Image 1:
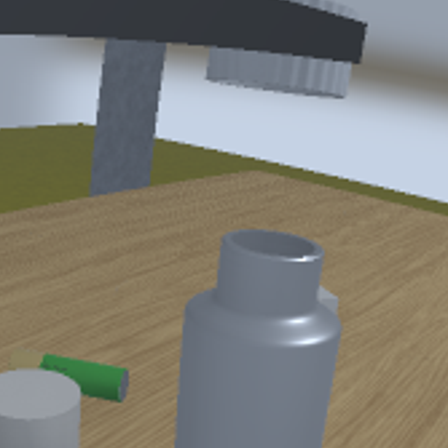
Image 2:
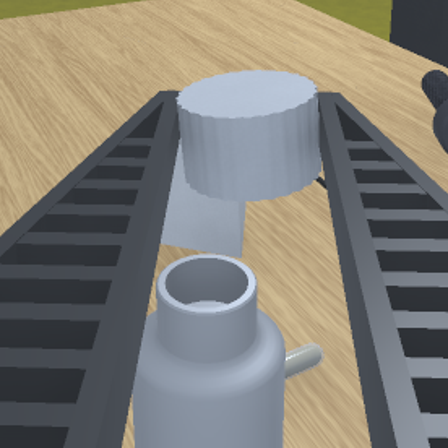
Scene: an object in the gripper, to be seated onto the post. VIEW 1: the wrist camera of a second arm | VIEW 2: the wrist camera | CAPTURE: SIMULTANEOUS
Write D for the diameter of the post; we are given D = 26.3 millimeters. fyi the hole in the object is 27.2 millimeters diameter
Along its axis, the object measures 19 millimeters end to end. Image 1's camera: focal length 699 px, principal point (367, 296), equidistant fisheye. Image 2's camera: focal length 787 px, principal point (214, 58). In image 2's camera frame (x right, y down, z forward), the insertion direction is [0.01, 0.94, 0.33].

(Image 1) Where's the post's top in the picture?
(273, 242)
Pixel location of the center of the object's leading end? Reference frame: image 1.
(275, 88)
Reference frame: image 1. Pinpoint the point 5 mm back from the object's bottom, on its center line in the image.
(279, 65)
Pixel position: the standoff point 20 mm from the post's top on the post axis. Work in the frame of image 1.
(284, 165)
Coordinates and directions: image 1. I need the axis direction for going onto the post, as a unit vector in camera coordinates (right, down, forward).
[-0.17, 0.93, 0.31]
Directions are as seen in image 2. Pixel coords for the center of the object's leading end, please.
(253, 169)
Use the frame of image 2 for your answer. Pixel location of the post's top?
(206, 281)
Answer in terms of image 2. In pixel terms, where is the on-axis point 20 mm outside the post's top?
(205, 213)
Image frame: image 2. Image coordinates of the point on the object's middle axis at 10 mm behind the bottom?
(249, 128)
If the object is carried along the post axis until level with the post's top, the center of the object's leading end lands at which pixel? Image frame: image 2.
(251, 315)
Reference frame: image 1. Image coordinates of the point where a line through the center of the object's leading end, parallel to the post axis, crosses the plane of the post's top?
(251, 259)
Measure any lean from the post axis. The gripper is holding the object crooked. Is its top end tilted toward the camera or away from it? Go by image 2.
away
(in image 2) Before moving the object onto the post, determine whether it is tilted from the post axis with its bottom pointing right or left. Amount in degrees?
right, 4.9°
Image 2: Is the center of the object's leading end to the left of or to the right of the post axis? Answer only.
right
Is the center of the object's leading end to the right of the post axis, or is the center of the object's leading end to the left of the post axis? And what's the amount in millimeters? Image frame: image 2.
right, 11 mm
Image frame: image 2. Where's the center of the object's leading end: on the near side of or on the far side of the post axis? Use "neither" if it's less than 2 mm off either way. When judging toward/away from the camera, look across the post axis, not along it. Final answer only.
near side
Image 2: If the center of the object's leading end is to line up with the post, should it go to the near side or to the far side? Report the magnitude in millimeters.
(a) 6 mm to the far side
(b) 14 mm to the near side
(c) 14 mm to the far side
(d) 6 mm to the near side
c
